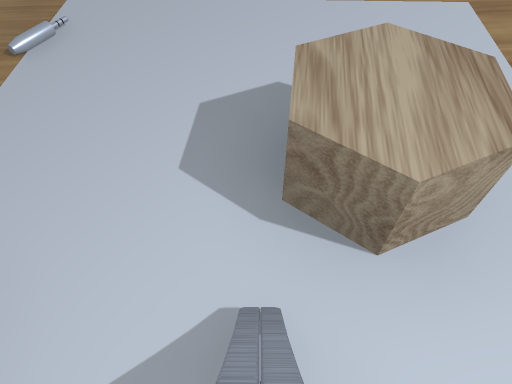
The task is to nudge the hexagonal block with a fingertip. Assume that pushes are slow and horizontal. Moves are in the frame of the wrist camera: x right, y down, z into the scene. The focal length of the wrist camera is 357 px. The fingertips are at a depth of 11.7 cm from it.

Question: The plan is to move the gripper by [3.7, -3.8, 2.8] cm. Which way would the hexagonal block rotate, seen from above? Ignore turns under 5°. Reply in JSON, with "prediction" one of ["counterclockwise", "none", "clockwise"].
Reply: {"prediction": "none"}

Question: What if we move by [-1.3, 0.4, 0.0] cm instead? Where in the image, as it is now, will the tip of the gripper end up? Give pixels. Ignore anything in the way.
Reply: [219, 324]

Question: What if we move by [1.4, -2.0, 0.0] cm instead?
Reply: [302, 252]
